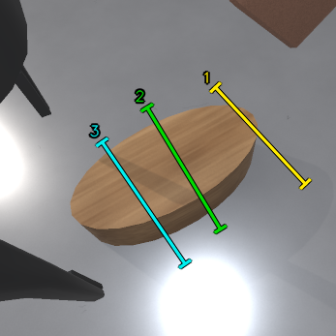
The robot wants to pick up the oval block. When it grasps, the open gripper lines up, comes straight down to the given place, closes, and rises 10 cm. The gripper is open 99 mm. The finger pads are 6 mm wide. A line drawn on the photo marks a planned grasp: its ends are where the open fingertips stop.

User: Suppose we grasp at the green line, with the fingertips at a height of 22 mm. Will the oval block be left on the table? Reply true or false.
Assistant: false
